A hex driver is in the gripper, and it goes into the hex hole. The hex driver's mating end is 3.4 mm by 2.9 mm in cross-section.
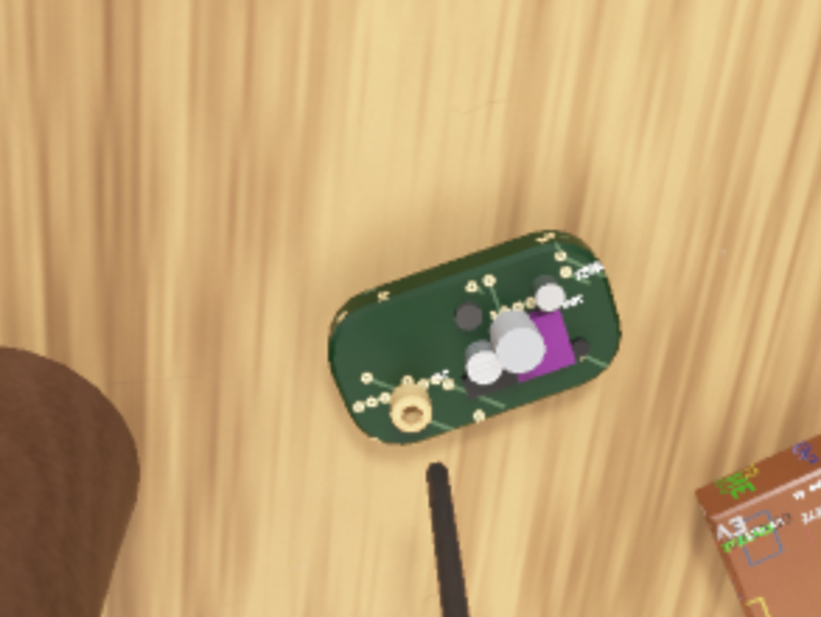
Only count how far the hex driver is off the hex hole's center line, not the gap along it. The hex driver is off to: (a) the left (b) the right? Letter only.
b

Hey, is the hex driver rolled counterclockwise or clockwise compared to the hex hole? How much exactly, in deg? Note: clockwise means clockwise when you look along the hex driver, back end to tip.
Can't tell exactly from this view: somewhere between 18 degrees clockwise and 18 degrees counterclockwise. I'd look again from closer, or from another side.

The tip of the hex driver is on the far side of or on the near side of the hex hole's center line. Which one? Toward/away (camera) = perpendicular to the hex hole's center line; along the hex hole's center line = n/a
far side

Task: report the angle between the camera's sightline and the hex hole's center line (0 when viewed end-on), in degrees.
29

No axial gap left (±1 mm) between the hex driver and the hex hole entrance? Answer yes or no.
no

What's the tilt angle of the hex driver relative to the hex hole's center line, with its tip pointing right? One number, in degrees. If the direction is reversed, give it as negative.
1

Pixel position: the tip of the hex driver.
(436, 469)

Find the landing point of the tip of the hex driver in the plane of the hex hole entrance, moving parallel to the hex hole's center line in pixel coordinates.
(427, 418)

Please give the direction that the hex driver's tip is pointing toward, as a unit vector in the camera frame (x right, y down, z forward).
[-0.12, -0.41, 0.90]
